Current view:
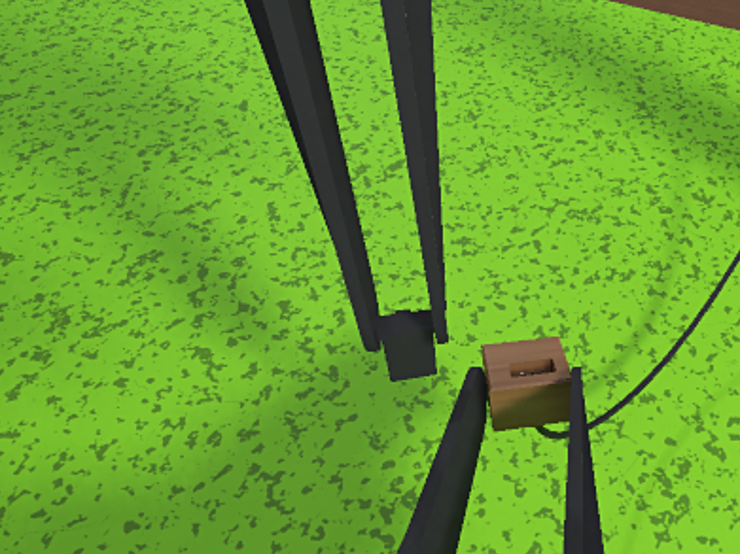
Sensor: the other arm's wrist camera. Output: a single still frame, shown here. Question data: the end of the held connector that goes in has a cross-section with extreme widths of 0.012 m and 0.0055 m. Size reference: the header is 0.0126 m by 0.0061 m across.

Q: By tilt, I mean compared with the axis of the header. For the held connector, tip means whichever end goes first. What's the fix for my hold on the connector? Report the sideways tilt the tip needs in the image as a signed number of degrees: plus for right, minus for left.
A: 4°
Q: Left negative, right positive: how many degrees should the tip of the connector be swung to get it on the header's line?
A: 4°
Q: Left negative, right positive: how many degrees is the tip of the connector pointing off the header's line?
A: -4°
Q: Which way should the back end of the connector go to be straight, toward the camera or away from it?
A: Away from the camera, by 18°.
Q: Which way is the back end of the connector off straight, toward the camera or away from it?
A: Toward the camera, by 18°.
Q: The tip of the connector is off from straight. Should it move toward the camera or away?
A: toward
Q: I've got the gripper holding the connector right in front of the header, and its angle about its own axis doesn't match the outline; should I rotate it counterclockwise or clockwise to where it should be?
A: Rotate it 6° clockwise.
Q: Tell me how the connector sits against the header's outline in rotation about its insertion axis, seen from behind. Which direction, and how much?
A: Counterclockwise, 6 degrees
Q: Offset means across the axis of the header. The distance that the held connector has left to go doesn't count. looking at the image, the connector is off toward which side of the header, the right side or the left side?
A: the left side
